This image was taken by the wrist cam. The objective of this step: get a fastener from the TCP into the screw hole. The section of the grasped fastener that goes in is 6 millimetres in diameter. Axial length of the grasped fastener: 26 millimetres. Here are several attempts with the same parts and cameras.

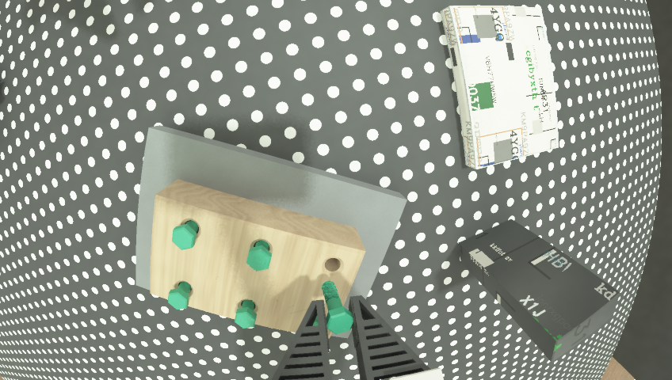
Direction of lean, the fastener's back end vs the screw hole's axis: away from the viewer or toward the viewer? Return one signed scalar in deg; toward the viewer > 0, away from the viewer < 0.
0
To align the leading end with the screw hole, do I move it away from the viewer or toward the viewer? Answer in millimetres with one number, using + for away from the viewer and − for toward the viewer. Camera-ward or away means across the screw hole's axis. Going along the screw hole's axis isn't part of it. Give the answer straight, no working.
-3.9
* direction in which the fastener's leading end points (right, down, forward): [-0.19, -0.27, 0.94]
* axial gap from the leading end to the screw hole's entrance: 9.0 mm

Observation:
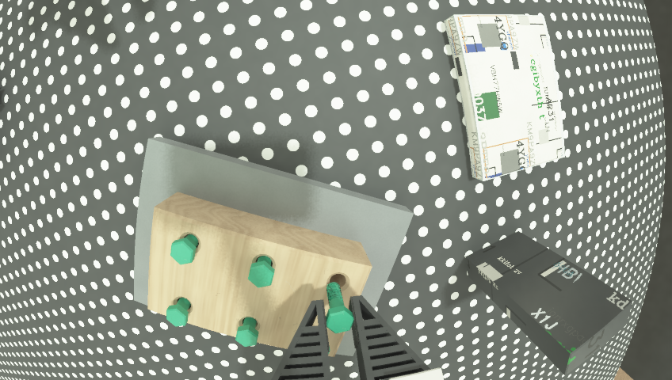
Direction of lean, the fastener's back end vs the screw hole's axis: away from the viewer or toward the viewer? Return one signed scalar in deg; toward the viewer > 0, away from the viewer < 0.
1
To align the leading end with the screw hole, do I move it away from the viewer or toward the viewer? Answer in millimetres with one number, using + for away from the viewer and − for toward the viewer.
-1.4
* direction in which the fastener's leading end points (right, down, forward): [-0.10, -0.21, 0.97]
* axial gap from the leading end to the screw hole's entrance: 1.0 mm

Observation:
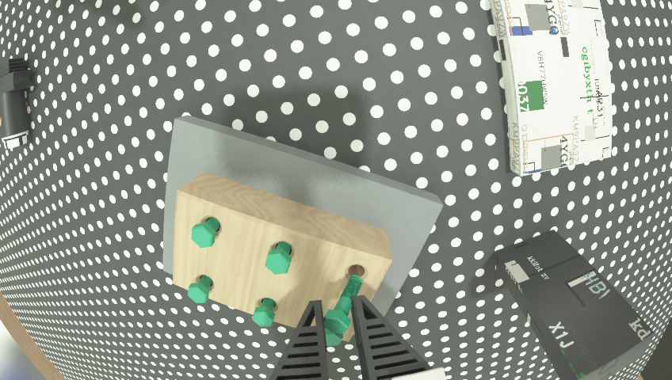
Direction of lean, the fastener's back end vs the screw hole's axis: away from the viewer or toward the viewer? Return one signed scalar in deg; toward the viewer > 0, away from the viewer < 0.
-7
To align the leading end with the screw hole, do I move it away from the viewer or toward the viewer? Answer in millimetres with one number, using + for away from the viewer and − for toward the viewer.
-1.6
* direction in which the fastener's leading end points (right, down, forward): [0.36, -0.45, 0.82]
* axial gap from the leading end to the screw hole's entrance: 2.7 mm
